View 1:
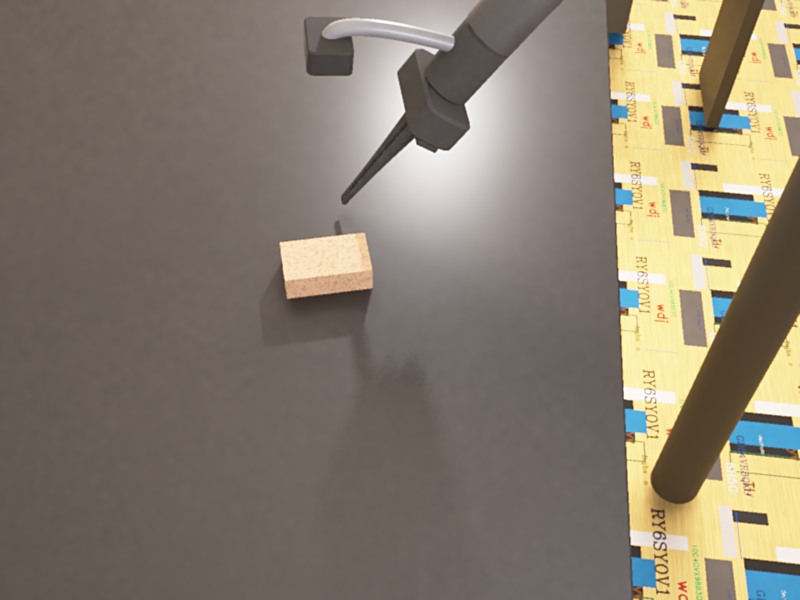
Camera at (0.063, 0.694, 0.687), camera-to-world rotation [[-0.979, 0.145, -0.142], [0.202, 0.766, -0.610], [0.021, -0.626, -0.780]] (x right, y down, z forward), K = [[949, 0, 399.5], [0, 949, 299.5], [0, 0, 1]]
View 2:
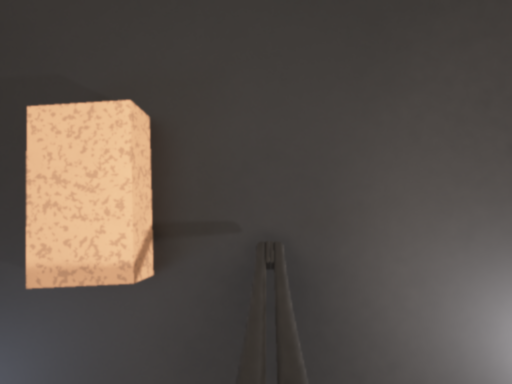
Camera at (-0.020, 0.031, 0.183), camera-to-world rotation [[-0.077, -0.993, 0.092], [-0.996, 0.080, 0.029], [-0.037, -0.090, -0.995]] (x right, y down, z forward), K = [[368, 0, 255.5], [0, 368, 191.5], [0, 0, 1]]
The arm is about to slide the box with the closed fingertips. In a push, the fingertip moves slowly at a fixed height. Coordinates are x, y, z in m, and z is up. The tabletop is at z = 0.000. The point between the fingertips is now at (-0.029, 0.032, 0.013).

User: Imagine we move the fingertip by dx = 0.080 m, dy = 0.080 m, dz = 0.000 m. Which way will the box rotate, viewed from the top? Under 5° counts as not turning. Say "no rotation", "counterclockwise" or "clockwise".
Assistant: counterclockwise
